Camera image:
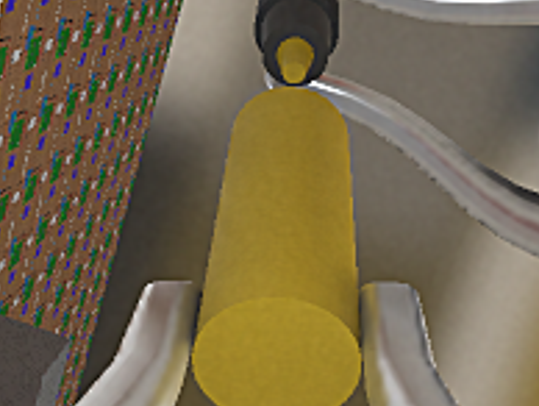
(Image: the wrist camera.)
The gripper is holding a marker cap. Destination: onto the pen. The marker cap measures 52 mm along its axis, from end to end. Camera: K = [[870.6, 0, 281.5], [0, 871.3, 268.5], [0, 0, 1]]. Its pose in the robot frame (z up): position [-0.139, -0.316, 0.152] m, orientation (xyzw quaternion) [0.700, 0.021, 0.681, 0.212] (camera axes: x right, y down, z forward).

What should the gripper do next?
It's lined up and straight, so push it straight on.
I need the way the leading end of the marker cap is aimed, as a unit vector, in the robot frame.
[0.94, 0.32, -0.14]
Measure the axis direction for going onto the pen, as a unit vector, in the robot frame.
[0.94, 0.32, -0.14]
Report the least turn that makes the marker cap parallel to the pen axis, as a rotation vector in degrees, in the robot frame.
[0, 0, 0]
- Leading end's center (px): [289, 140]
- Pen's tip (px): [293, 73]
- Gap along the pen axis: 26 mm
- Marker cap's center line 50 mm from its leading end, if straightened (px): [276, 352]
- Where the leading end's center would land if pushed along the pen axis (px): [294, 73]
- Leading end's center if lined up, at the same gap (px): [289, 139]
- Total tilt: 0°
